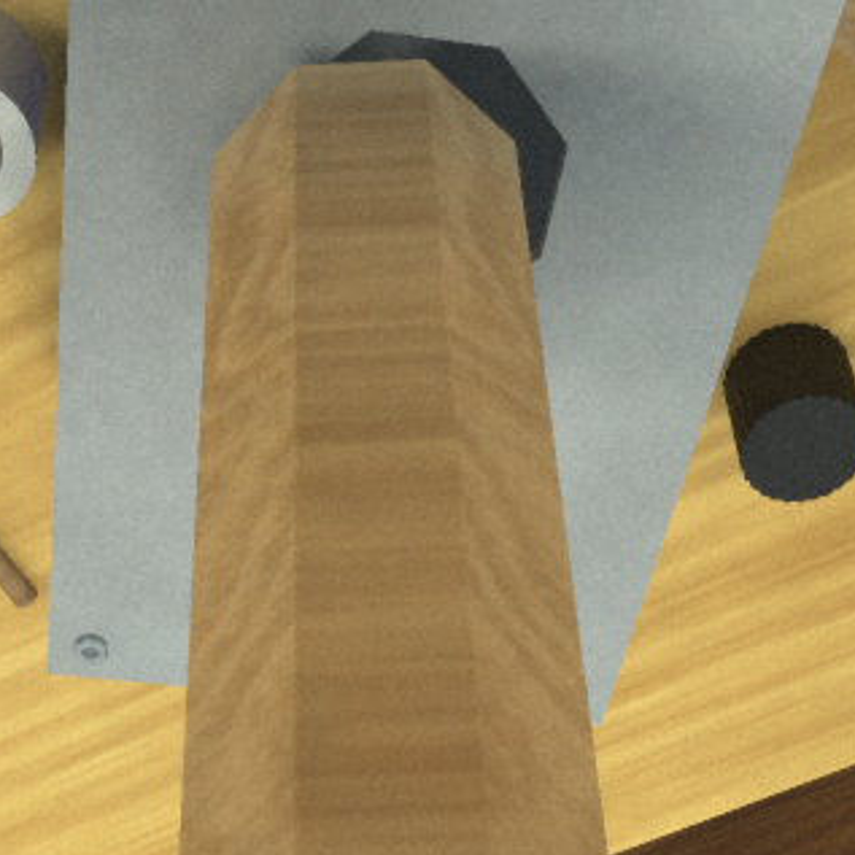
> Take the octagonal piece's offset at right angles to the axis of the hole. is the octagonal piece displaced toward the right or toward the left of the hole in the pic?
toward the left
